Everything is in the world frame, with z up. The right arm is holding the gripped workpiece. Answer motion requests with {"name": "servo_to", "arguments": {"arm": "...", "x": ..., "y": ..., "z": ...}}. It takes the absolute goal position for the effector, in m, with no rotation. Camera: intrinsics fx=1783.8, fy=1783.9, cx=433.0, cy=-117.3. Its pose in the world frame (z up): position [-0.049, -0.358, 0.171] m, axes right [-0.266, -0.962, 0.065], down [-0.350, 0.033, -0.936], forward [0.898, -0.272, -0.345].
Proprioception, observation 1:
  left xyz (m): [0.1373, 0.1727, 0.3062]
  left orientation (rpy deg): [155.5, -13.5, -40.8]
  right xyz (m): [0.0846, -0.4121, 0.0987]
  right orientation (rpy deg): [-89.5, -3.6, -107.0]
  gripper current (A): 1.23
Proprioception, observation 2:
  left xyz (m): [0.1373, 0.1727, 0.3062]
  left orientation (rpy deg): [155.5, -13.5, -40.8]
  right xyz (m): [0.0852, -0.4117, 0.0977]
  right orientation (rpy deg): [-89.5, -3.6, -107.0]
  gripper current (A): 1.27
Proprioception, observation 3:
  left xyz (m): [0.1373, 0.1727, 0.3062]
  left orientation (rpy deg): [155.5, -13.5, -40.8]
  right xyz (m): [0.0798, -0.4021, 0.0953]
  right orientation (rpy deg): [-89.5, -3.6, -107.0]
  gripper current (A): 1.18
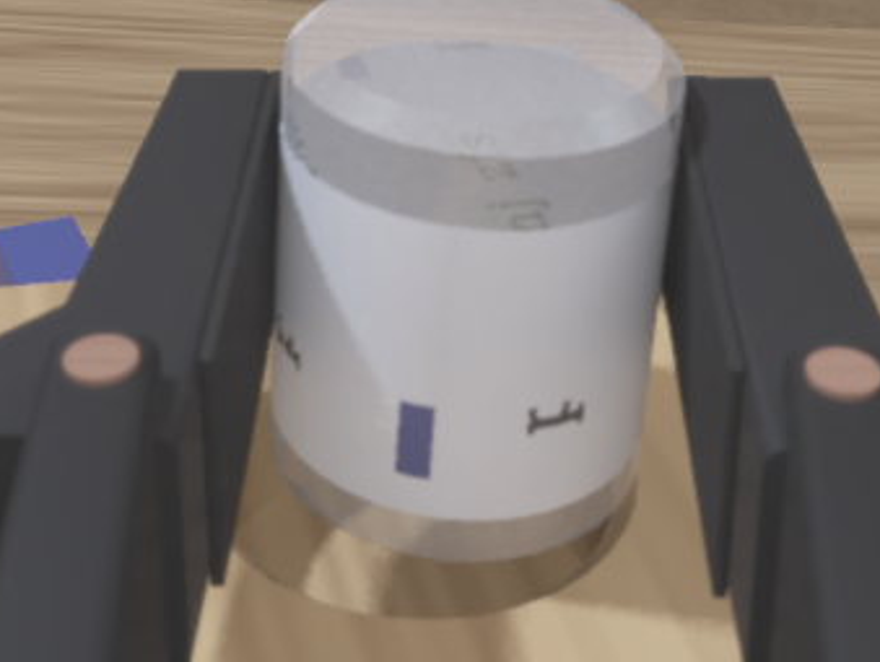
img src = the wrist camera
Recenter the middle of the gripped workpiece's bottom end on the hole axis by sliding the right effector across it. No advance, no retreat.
{"name": "servo_to", "arguments": {"arm": "right", "x": 0.0799, "y": -0.3987, "z": 0.0953}}
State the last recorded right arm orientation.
[-89.5, -3.6, -107.0]
